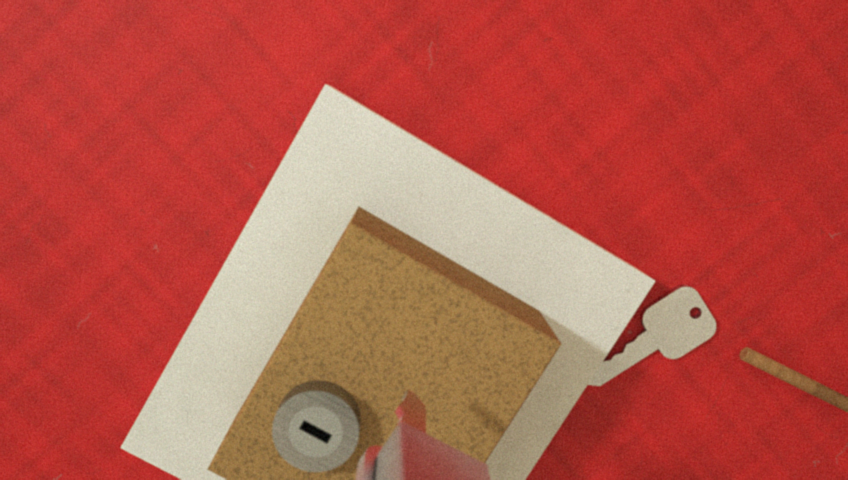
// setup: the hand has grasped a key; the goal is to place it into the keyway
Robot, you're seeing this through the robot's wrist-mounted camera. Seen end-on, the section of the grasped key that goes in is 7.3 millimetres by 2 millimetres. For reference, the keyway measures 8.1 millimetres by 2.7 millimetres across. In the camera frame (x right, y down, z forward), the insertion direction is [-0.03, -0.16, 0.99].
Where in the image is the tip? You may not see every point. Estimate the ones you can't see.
(409, 394)
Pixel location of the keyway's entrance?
(315, 431)
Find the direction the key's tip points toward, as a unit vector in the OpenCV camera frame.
[0.00, -0.33, 0.94]
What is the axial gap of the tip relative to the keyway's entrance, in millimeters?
12 mm
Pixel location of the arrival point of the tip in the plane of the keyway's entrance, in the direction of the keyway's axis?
(409, 374)
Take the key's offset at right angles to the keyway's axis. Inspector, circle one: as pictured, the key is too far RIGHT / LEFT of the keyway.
Right
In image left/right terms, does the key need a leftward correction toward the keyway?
Yes
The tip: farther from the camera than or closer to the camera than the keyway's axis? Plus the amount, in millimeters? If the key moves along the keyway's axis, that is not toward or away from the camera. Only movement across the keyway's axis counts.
closer, 18 mm
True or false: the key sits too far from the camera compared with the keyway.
False
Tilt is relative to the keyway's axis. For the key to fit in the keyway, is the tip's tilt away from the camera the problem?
No
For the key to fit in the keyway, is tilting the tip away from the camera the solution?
Yes
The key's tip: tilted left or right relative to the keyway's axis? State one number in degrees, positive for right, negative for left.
0
